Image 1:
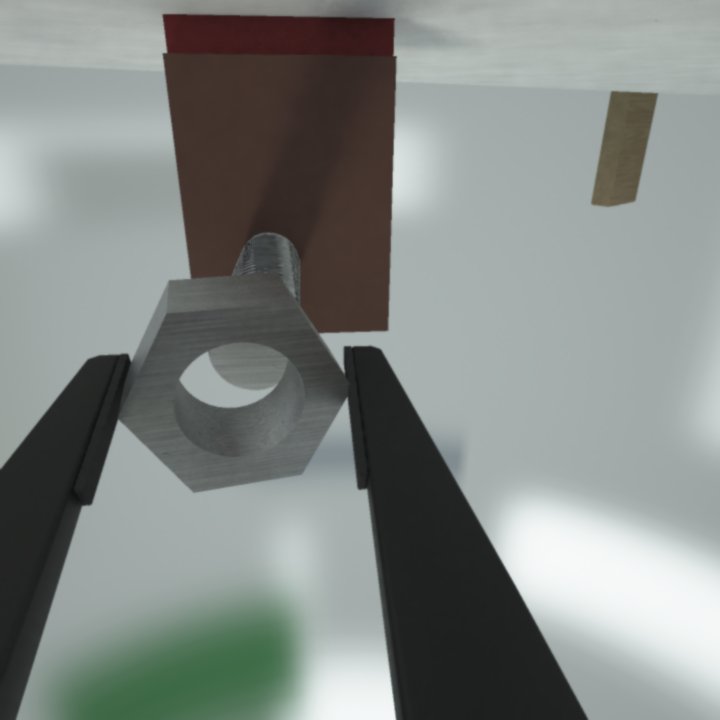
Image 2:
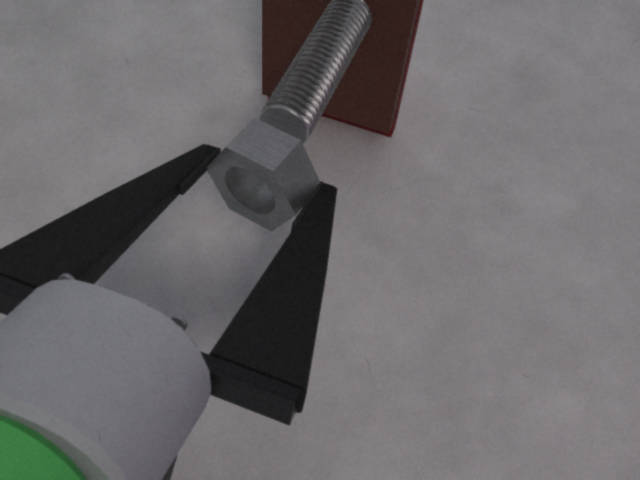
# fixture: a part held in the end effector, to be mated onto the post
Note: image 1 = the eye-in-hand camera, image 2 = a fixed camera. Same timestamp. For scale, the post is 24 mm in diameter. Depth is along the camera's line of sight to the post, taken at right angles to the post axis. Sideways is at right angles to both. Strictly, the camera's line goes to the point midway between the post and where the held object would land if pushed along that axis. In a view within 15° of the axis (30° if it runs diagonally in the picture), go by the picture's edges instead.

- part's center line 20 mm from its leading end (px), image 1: (241, 401)
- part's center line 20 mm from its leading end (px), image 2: (250, 190)
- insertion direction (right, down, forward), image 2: [0.35, -0.74, 0.57]
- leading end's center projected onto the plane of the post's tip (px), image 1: (239, 334)
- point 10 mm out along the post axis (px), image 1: (251, 368)
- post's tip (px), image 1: (254, 351)

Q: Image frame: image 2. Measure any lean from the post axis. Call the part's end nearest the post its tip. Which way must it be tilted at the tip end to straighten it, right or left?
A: left
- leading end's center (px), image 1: (232, 359)

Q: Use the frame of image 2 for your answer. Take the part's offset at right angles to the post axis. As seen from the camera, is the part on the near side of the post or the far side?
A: far

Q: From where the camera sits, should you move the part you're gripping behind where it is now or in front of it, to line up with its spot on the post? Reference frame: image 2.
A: In front
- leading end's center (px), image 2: (277, 161)
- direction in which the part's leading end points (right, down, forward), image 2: [0.51, -0.67, 0.54]
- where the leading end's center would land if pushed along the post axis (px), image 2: (290, 138)
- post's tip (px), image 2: (283, 128)
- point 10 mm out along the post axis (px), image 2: (274, 143)
